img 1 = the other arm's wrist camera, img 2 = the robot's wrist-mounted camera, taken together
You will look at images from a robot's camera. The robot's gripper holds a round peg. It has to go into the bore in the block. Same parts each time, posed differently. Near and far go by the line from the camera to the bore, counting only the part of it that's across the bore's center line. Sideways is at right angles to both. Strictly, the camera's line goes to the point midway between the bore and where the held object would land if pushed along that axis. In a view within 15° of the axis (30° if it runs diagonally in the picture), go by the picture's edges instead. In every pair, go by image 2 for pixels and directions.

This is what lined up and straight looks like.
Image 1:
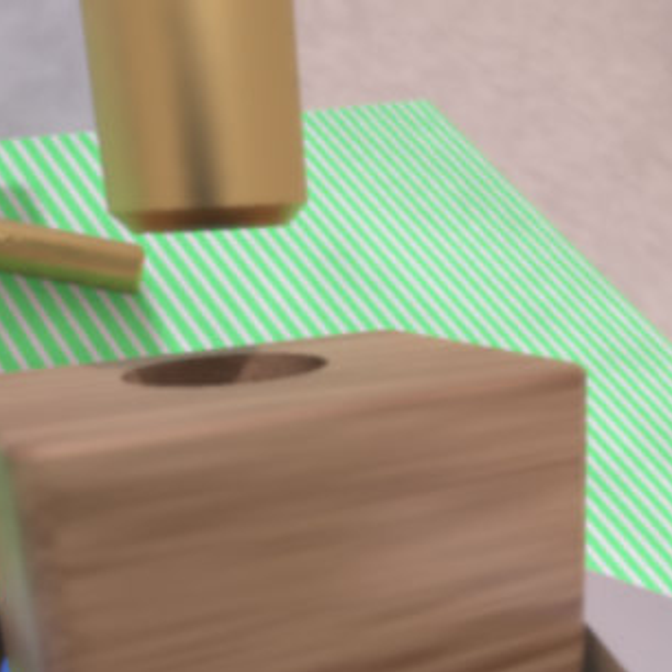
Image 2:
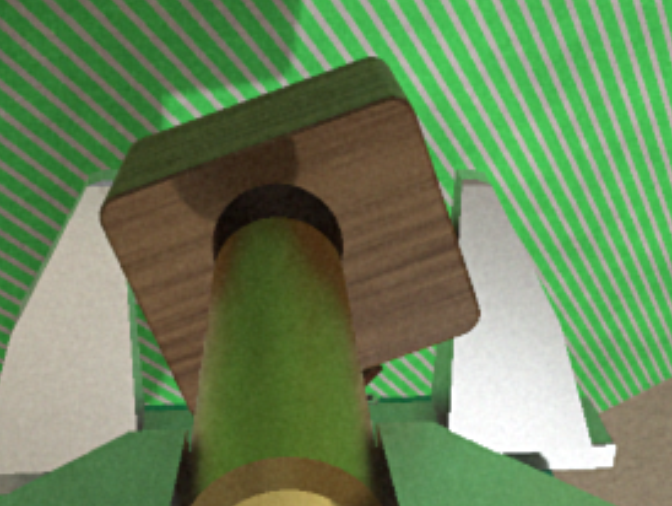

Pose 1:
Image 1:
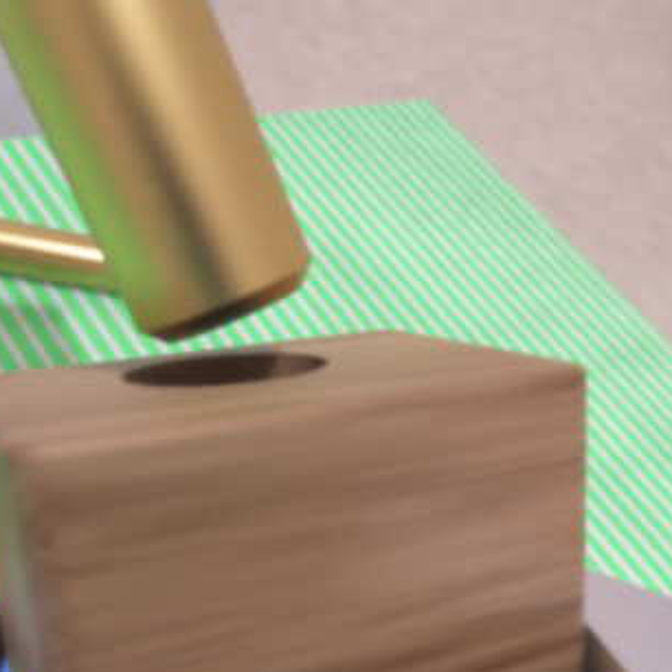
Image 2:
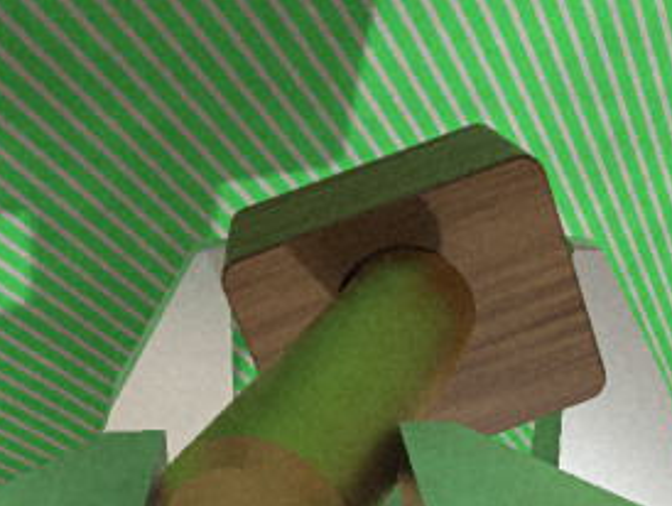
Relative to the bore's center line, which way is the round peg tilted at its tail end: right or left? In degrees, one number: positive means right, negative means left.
-17.2
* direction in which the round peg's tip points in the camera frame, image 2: [0.20, -0.33, 0.92]

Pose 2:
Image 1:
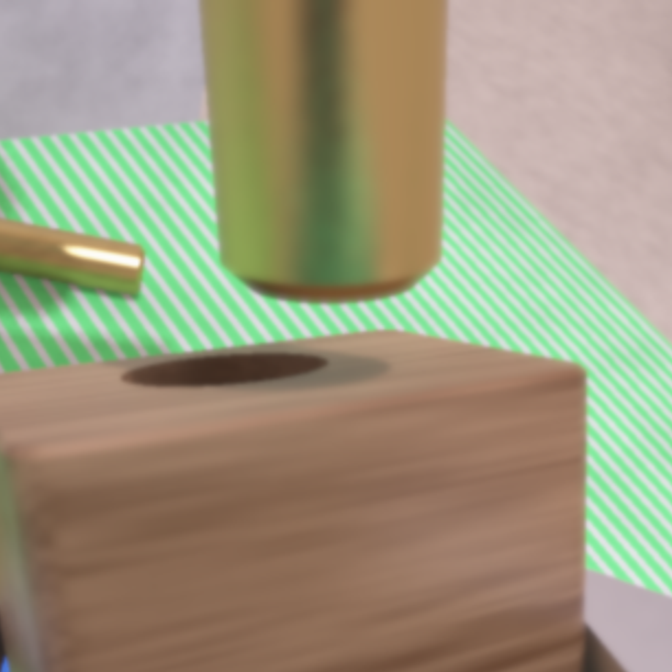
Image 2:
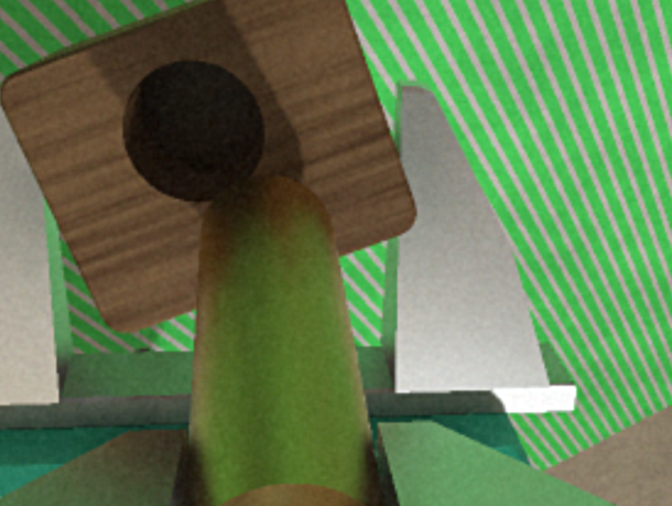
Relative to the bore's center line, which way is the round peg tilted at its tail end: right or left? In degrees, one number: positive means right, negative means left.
1.2
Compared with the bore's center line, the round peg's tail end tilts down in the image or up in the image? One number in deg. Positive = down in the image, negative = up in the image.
10.6
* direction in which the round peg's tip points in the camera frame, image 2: [-0.14, -0.52, 0.84]
